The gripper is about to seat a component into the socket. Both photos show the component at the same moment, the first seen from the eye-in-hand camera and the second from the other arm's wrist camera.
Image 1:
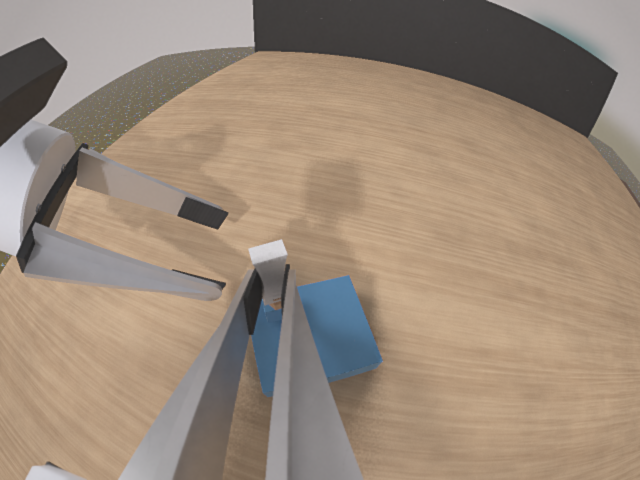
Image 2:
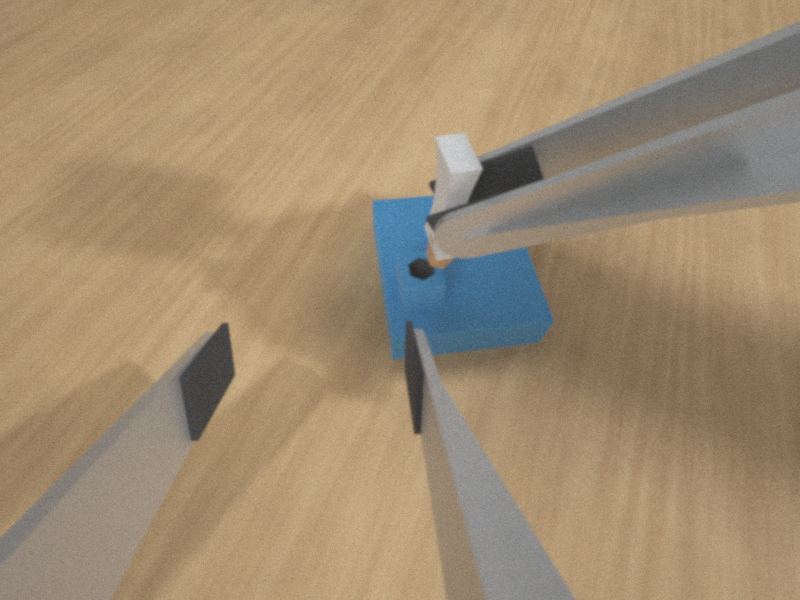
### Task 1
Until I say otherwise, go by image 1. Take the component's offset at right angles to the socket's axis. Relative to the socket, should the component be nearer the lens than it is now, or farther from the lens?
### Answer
Farther

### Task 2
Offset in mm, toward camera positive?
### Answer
6 mm

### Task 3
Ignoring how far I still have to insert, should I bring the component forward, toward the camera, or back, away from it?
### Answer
I should bring it back.

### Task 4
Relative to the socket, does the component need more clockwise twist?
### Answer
Yes.

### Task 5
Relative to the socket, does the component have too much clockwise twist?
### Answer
No.
